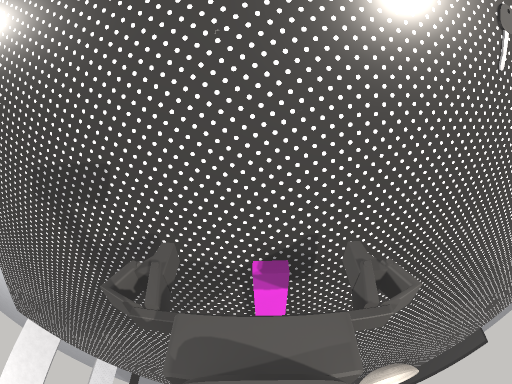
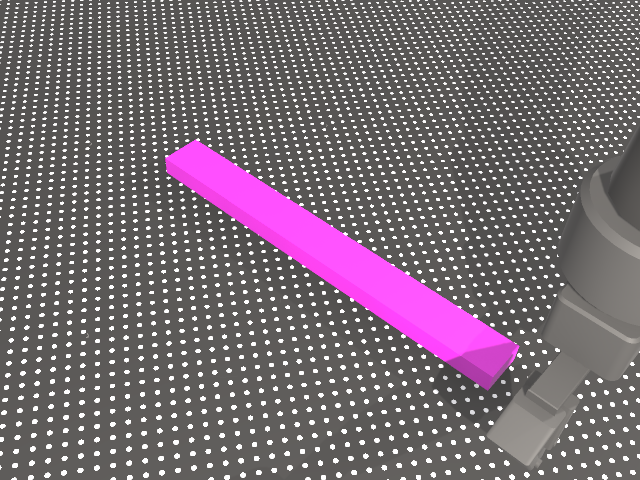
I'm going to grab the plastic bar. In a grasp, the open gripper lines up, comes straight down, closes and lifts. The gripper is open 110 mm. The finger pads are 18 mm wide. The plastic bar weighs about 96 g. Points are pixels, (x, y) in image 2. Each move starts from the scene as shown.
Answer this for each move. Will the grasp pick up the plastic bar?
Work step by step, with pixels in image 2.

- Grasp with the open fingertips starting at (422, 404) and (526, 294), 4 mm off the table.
Way in: clear.
The fingers overlap it by 10 mm from their tips.
Width at the pads: 29 mm
Once gripped, the pads press on it head-on.
Weight: about 96 g
Center of mass: (323, 249), 115 mm horizontally from the middle of where it's gripped
The pads can hold that.
Answer: Yes

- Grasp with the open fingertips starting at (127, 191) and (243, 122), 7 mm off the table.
Way in: clear.
The fingers overlap it by 7 mm from their tips.
Width at the pads: 28 mm
Once gripped, the pads press on it head-on.
Weight: about 96 g
Center of mass: (323, 249), 132 mm horizontally from the middle of where it's gripped
The pads can hold that.
Answer: Yes
